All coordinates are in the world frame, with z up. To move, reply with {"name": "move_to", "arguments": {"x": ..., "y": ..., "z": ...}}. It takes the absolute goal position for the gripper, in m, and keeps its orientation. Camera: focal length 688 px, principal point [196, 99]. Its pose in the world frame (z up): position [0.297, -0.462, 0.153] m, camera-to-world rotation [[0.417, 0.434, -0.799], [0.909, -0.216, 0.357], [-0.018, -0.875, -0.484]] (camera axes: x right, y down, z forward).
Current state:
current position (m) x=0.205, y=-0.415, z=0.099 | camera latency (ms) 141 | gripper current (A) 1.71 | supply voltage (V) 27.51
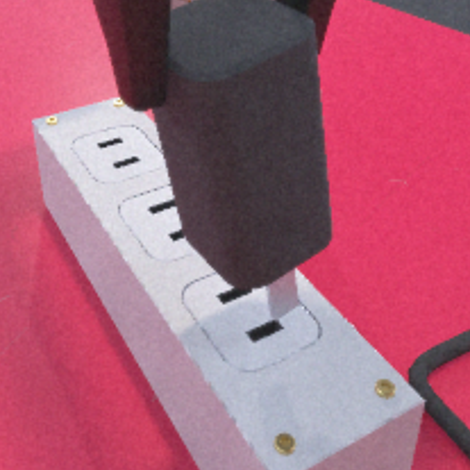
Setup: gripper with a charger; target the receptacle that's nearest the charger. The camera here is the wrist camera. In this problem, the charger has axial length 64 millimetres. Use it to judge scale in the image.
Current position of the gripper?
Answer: x=0.205, y=-0.415, z=0.099
